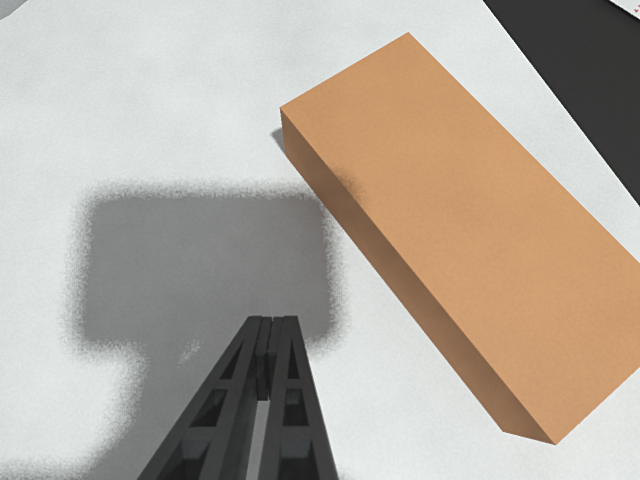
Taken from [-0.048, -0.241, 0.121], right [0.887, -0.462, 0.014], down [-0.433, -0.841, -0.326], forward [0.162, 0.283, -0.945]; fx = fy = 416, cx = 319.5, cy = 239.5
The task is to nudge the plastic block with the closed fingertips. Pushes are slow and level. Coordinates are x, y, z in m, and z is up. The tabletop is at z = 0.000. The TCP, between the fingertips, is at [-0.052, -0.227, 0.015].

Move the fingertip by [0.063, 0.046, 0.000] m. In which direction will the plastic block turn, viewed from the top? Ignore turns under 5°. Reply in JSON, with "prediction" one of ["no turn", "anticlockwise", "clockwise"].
{"prediction": "clockwise"}
